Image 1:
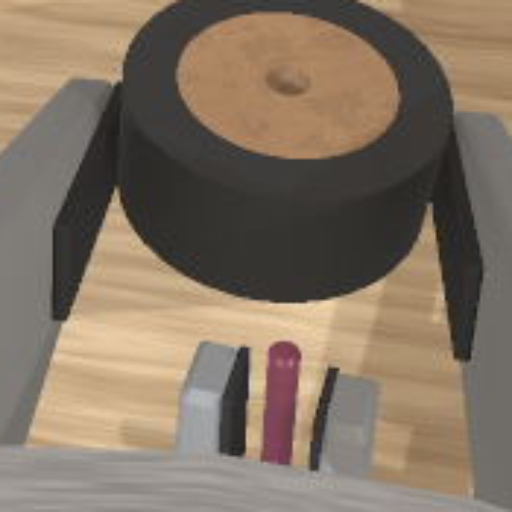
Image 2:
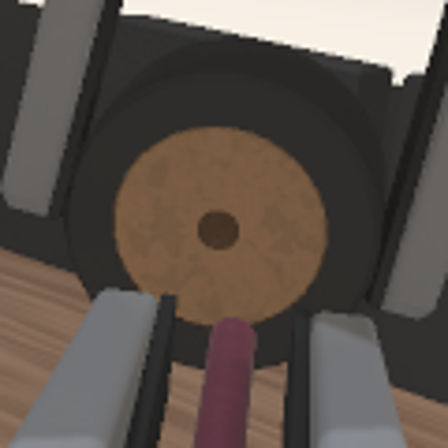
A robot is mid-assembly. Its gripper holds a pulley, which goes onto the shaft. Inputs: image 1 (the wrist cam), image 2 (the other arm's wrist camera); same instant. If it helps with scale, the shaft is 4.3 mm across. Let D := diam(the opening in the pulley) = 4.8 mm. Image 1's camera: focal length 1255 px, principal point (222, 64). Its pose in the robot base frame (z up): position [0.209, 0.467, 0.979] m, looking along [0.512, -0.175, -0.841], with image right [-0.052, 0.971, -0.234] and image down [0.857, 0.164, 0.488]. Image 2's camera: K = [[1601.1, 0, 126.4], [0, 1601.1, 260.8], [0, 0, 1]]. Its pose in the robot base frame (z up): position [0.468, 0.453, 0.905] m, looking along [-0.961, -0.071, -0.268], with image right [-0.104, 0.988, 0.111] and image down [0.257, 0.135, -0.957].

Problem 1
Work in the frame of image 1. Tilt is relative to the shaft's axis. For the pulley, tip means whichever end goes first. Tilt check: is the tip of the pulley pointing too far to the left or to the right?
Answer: left
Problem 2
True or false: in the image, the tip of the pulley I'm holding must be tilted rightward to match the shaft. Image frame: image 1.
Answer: True
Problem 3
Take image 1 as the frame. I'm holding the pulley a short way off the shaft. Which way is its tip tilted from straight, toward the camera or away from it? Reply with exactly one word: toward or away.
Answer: away
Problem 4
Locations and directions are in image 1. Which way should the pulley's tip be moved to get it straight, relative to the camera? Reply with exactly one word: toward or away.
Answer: toward
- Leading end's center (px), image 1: (271, 186)
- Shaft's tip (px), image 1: (284, 350)
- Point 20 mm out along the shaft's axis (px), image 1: (293, 237)
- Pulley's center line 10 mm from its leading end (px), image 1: (281, 121)
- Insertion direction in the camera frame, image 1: [-0.02, 0.80, 0.60]
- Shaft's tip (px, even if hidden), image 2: (233, 335)
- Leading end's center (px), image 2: (218, 230)
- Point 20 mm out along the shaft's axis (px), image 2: (242, 260)
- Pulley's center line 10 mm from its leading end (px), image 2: (230, 199)
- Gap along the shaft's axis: 27.7 mm
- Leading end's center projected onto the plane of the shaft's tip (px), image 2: (201, 328)
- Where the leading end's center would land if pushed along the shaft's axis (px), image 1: (260, 347)
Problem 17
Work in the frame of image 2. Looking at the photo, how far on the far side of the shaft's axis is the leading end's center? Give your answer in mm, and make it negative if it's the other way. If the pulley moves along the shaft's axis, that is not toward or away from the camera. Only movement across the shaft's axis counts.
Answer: -0.2
